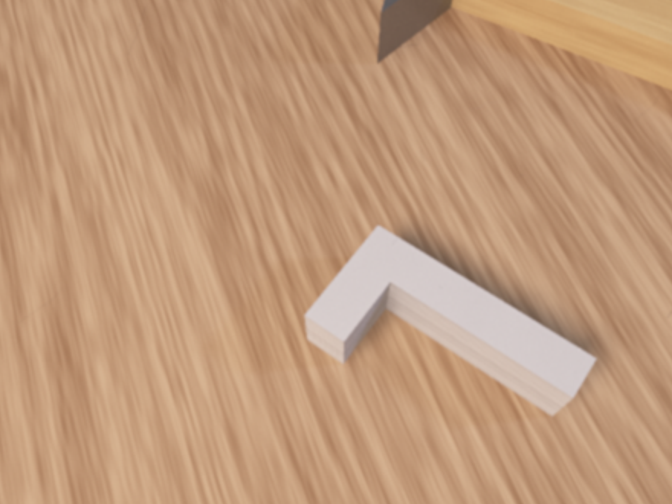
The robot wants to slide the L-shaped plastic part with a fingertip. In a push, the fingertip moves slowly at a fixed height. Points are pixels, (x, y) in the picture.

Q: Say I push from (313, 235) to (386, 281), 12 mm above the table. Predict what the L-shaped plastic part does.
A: It slides along with almost no turn.
